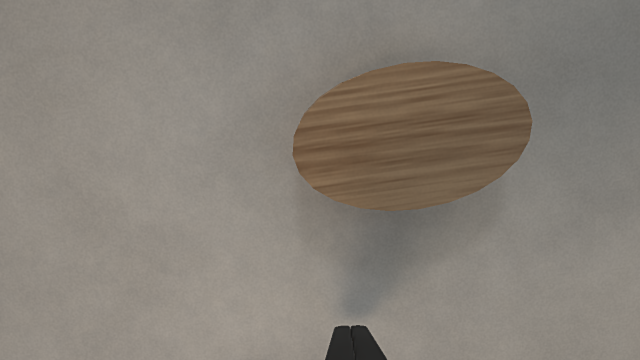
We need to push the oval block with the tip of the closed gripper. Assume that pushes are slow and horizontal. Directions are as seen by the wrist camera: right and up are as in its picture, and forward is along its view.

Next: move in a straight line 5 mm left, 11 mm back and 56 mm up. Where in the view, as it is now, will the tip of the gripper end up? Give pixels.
[332, 134]

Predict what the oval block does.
It slides, and turns clockwise by about 30° (seen from above).

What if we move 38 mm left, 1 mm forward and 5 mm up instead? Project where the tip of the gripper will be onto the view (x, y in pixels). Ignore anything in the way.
[219, 316]

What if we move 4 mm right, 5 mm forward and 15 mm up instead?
[362, 276]

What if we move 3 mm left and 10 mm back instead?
[340, 347]
